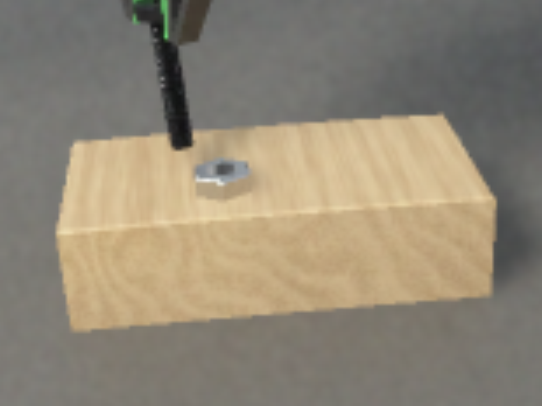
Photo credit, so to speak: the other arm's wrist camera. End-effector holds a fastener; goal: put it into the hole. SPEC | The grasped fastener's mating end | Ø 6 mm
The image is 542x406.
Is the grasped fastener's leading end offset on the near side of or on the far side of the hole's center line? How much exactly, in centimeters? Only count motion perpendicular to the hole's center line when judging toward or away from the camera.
far side, 1.53 cm

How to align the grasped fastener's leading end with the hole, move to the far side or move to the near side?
near side

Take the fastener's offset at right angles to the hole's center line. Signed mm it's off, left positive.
8.7 mm

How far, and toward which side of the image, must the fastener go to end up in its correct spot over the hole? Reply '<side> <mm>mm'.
right 8.7mm

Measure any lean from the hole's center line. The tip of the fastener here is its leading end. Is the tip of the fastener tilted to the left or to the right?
The tip is tilted to the right.

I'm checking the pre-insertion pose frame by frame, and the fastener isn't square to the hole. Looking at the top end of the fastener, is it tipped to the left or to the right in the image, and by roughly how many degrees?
To the left, about 4°

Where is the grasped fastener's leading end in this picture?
[182, 145]

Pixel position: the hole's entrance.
[221, 169]

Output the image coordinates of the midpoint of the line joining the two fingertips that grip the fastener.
[160, 28]

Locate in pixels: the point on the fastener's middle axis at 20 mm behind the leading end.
[169, 67]

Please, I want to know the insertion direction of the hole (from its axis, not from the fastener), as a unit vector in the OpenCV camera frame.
[0.04, 0.84, 0.54]

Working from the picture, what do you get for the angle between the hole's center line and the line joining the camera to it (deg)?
66°

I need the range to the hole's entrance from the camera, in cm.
25.8 cm

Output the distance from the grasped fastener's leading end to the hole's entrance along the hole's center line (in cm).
0.03 cm

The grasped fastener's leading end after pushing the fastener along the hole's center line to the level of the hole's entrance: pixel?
[182, 147]

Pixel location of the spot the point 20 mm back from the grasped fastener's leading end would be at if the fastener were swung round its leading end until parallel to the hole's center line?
[175, 66]

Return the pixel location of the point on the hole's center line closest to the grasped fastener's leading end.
[221, 168]

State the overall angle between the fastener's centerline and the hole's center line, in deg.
4°

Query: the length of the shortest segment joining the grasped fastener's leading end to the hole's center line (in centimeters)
1.76 cm
